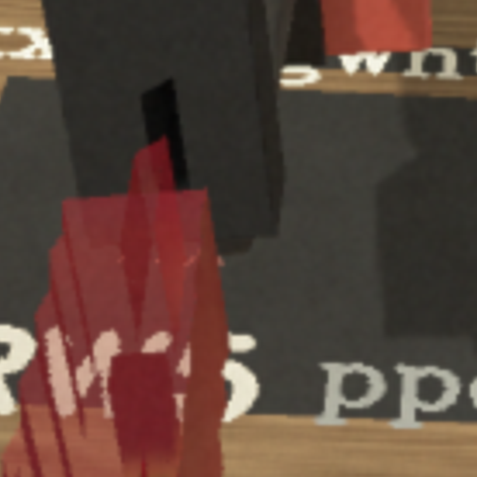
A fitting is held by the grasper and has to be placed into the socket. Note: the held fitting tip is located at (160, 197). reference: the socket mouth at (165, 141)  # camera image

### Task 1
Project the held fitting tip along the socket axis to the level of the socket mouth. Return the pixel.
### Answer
(178, 129)

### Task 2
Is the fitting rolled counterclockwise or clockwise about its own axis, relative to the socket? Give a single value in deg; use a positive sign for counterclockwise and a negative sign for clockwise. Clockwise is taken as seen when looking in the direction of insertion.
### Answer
0

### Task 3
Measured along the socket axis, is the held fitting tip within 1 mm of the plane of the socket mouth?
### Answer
No

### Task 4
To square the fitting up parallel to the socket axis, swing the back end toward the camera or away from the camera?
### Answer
Toward

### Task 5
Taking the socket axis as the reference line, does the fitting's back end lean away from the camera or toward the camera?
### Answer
Away

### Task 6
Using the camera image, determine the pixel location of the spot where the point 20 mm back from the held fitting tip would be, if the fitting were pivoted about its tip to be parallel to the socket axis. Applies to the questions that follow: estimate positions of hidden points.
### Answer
(134, 293)

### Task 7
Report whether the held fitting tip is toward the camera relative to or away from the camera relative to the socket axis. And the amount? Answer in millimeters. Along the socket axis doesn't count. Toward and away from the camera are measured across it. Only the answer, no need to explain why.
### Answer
1.8 mm toward

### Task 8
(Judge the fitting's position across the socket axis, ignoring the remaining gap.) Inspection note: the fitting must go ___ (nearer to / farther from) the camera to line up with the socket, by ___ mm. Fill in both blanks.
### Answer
Farther from, 1.8 mm

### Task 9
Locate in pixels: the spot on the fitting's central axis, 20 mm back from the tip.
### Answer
(146, 301)

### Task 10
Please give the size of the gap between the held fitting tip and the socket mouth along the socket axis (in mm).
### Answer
16.8

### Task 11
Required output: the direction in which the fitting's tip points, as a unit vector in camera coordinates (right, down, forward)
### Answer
[-0.11, -0.56, 0.82]
